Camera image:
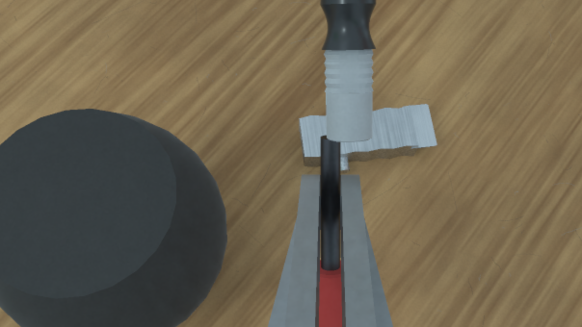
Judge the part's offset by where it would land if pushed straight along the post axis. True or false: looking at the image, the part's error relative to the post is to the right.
True
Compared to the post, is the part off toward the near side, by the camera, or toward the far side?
Toward the near side, 3 mm.
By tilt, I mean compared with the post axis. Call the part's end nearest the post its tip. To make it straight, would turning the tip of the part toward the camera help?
No
